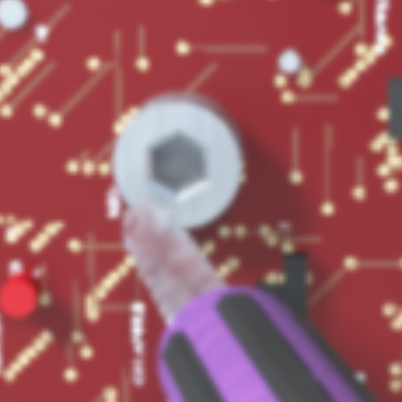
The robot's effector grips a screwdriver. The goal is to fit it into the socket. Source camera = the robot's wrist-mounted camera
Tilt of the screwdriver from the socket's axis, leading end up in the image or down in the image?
down

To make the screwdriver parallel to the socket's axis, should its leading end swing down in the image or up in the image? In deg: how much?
2 degrees up

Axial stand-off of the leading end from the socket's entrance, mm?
Can't tell exactly when looking along the axis: probably 0 to 32 mm. A side view would settle it.
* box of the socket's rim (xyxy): [150, 137, 203, 193]
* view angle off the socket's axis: 11 degrees
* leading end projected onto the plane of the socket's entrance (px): (155,208)

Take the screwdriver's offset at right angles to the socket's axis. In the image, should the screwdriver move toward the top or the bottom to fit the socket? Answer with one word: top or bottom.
top
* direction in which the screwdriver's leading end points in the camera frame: [-0.20, -0.25, 0.95]
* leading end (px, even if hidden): (146,226)

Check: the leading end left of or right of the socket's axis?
left
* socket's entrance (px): (177,165)
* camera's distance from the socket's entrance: 32.4 cm

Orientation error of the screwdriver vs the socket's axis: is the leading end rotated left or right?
left
